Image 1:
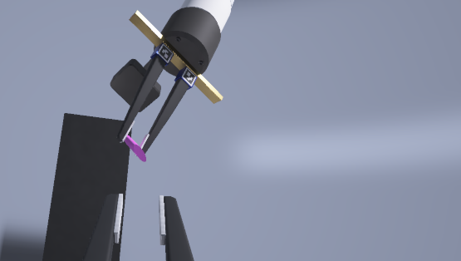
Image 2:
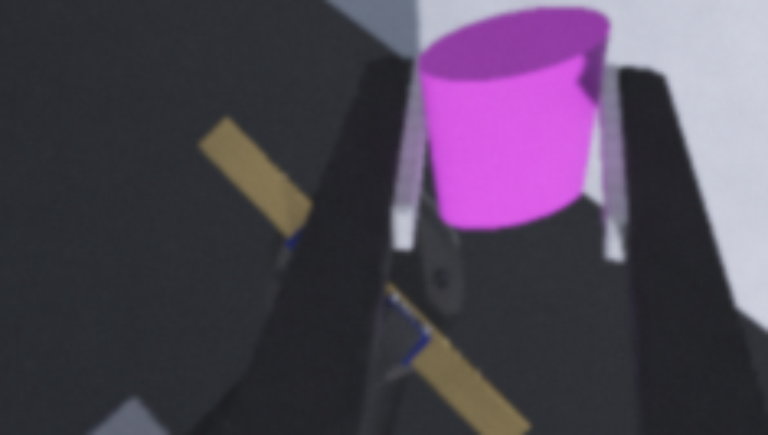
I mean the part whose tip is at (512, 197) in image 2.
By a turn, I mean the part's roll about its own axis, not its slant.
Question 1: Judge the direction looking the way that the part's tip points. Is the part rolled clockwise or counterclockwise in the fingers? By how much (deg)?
16° counterclockwise
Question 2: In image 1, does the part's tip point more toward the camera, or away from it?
toward
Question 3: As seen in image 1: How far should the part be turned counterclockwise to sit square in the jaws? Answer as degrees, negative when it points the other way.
16
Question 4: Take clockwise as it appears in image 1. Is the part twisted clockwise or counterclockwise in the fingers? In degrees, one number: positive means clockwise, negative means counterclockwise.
16
